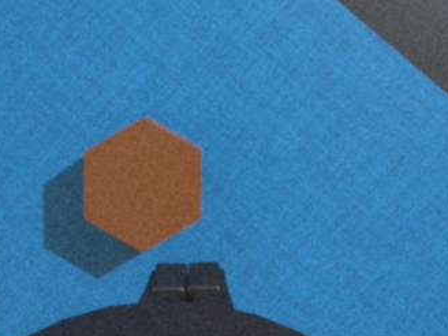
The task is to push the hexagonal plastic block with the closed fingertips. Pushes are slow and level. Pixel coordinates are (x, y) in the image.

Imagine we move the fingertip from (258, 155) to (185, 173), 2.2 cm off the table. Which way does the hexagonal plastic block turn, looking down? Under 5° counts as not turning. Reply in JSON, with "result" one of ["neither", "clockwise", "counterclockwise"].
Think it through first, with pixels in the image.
In the image, it goes mostly left.
The center of mass is at (145, 181).
The push's line passes through the center of mass.
Pushing left, through the center of mass, slides it with almost no turn.
Answer: {"result": "neither"}
